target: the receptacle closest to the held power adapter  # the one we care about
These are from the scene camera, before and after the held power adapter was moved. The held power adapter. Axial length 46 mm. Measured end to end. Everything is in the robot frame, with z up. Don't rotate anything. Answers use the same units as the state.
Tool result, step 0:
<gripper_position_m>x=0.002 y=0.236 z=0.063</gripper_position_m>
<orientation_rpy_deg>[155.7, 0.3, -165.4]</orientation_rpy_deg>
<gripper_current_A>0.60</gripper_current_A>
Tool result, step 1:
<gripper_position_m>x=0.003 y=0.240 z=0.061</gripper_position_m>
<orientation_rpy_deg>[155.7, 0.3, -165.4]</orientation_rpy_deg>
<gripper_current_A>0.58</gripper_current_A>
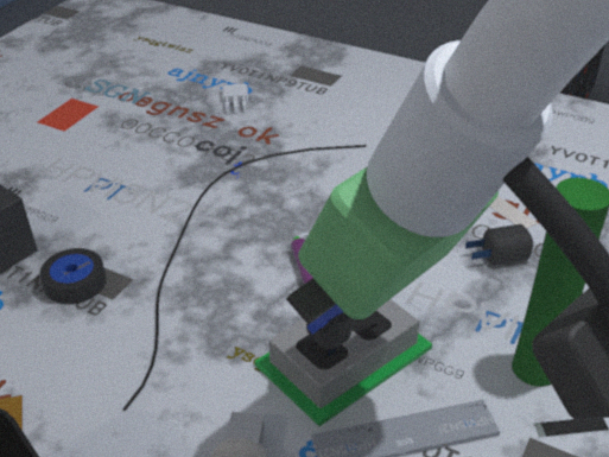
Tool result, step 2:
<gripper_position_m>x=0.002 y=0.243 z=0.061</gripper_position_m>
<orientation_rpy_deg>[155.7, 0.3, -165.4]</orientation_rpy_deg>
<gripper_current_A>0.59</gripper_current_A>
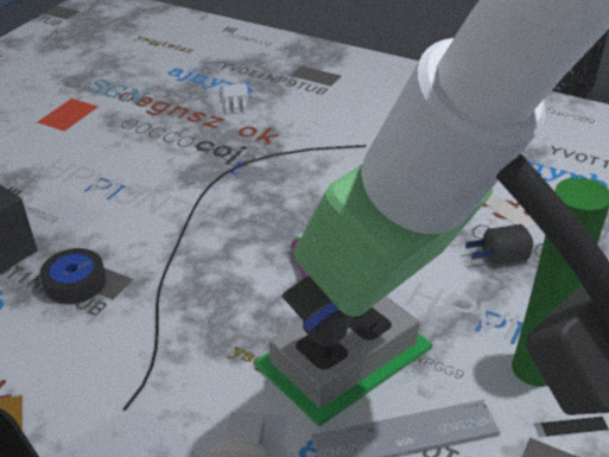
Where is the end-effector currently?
x=0.002 y=0.243 z=0.061
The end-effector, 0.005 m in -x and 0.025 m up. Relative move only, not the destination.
x=-0.005 y=0.000 z=0.025
